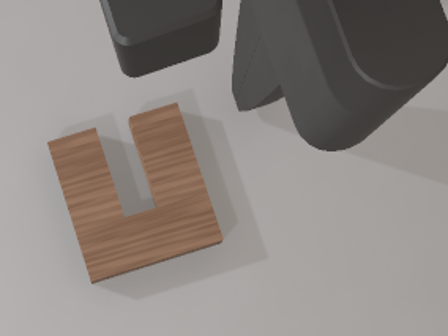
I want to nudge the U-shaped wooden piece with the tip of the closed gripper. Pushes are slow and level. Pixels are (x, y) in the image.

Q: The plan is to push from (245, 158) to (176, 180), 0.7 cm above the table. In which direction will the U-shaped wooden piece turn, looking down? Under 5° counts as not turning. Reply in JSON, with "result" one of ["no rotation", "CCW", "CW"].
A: {"result": "no rotation"}
